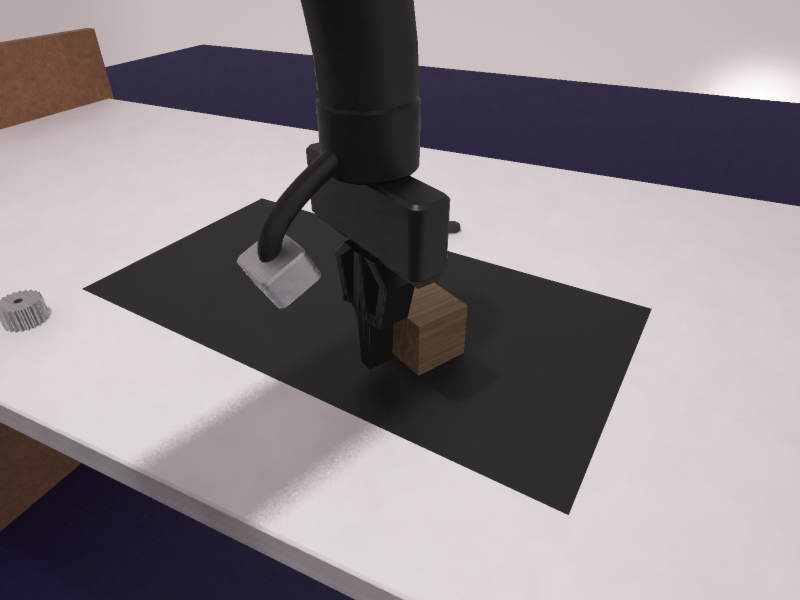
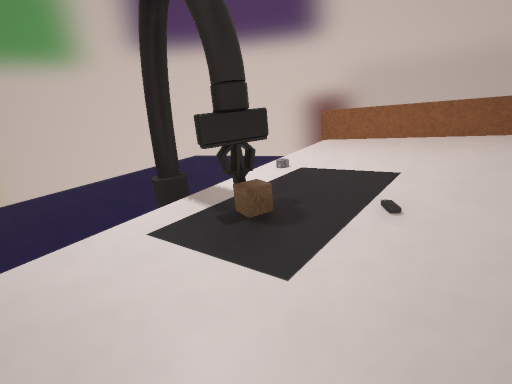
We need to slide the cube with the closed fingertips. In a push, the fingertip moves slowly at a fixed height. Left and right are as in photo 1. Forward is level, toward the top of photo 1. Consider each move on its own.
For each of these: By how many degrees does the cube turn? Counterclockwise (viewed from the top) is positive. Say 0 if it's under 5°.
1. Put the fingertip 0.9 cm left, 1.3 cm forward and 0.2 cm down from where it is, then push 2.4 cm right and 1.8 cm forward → -6
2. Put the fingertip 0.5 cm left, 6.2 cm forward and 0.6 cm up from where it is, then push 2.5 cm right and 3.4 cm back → 10
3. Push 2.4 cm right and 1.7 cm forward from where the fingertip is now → 0
